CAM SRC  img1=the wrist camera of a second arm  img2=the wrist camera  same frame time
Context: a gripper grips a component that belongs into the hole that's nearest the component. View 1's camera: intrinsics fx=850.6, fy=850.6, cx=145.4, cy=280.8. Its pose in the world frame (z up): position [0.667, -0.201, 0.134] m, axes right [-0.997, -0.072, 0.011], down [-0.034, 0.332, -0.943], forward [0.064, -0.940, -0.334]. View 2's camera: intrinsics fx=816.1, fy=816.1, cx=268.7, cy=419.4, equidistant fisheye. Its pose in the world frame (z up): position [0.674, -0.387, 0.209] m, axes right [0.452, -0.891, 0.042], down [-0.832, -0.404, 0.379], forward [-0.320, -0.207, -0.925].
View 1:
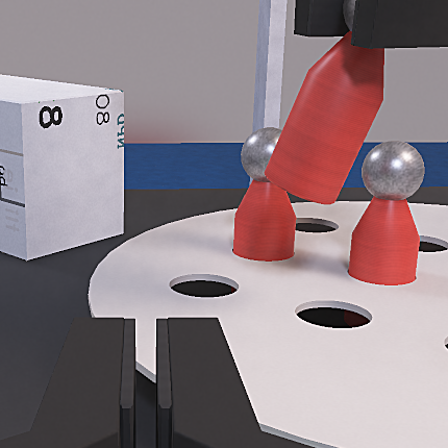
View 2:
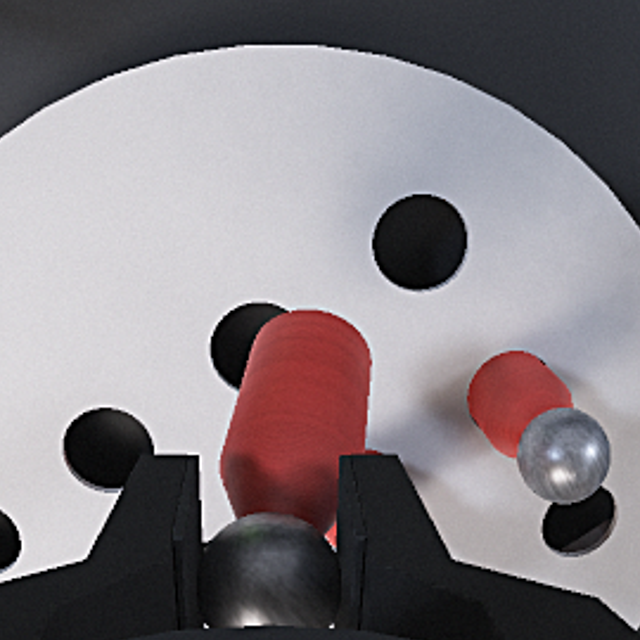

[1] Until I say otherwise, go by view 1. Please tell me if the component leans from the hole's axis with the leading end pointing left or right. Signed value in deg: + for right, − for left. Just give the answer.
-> -20
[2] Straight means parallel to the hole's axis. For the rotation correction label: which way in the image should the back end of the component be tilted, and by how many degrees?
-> Left, 20°
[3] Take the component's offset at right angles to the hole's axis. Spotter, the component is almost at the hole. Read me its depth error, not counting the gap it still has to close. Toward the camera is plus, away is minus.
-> -1 mm
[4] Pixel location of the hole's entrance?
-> (333, 313)
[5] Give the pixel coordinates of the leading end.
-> (298, 188)
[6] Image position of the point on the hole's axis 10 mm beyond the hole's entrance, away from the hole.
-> (336, 278)
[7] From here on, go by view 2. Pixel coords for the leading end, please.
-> (311, 359)
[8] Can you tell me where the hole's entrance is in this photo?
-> (259, 349)
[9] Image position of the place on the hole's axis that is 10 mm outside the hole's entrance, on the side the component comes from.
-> (260, 365)
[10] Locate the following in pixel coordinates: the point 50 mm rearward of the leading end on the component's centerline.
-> (265, 603)
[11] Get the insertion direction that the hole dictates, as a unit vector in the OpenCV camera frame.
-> [-0.04, -0.38, 0.92]
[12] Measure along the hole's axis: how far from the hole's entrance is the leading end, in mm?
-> 33 mm
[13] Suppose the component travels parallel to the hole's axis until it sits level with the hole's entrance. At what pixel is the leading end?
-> (296, 308)
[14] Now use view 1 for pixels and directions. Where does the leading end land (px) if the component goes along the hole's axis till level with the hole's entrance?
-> (290, 308)
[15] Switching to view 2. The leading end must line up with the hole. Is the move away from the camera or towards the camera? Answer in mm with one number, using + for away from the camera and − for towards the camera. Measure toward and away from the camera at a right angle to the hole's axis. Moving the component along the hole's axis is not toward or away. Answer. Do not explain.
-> 7
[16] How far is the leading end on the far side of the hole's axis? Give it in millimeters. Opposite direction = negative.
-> -7
